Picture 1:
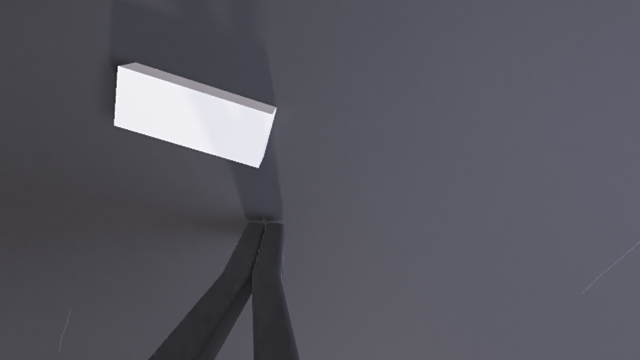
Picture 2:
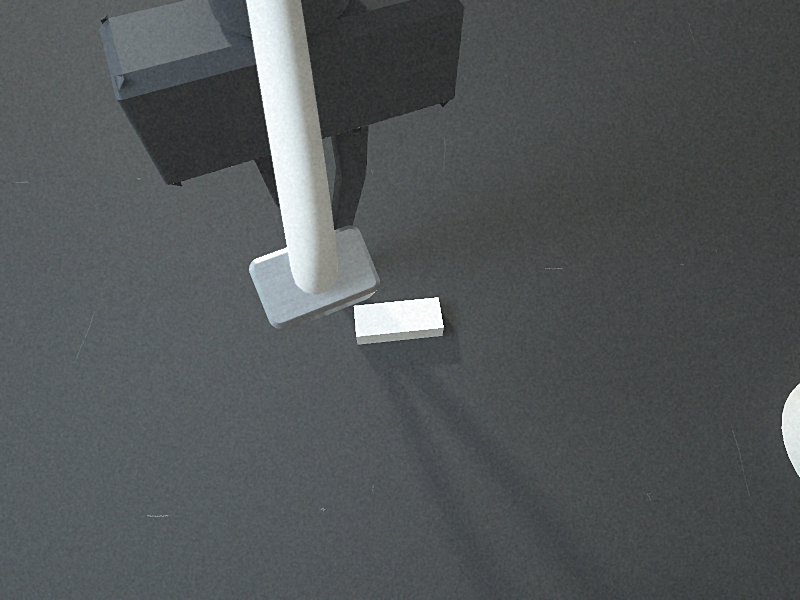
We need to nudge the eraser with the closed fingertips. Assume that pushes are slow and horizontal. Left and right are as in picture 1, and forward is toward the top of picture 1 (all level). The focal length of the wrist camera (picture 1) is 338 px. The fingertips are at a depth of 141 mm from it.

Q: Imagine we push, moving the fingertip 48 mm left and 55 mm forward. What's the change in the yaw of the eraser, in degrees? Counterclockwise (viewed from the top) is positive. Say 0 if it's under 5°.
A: -21

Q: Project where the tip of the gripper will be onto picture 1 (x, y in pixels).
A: (117, 100)

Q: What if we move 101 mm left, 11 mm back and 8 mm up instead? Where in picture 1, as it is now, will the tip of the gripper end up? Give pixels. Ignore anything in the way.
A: (20, 265)

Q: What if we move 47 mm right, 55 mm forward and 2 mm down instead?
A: (388, 101)
